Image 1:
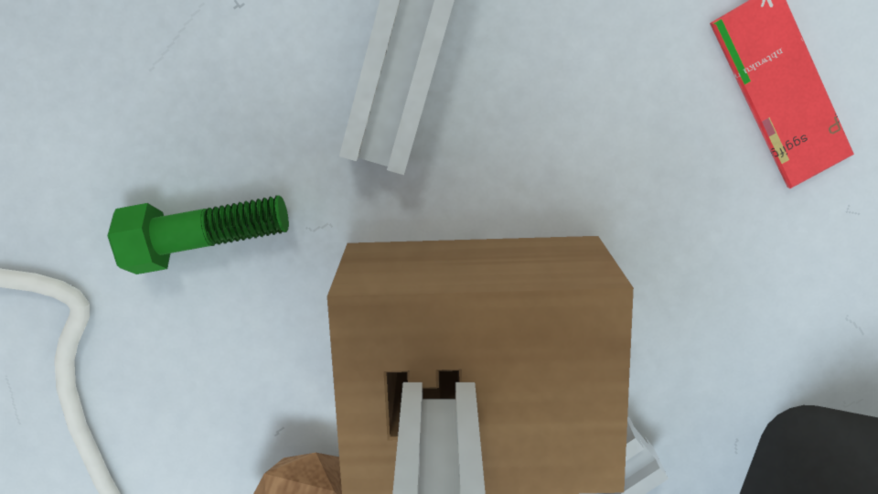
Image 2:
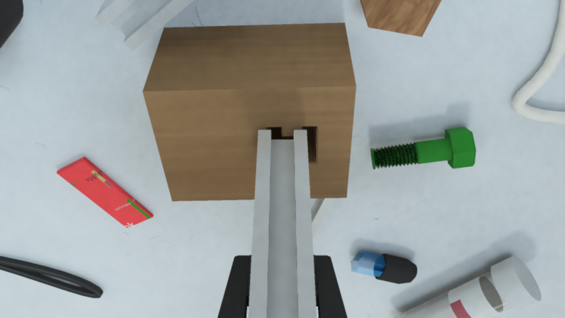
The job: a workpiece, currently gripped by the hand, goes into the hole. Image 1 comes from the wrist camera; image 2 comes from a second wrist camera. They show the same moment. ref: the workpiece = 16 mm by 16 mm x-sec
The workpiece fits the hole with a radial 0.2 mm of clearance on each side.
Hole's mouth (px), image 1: x=424, y=405
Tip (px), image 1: x=439, y=414
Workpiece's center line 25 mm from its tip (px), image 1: x=439, y=477
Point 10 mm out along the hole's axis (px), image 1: x=423, y=427
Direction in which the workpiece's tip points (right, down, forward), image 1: [0.00, -0.30, 0.95]
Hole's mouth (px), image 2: x=292, y=146
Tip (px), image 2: x=282, y=147
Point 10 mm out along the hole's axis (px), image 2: x=292, y=166
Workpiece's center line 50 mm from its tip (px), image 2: x=282, y=273
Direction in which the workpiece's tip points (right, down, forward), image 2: [0.00, -0.69, 0.72]
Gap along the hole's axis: 0.0021 m
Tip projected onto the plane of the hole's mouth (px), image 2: x=282, y=143
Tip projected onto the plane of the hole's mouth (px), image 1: x=439, y=409
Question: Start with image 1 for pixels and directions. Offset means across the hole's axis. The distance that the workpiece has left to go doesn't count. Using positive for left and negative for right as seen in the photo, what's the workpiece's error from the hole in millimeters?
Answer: -3.4 mm
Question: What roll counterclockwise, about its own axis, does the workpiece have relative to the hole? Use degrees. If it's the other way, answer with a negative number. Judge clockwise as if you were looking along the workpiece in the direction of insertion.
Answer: -1.7
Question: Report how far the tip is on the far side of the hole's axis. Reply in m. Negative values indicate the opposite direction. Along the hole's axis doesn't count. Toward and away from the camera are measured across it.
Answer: 0.0010
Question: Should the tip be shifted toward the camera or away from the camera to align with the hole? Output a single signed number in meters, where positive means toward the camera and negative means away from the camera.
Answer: 0.0010
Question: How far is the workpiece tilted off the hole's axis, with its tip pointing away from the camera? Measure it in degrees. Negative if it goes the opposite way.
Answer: 0.0
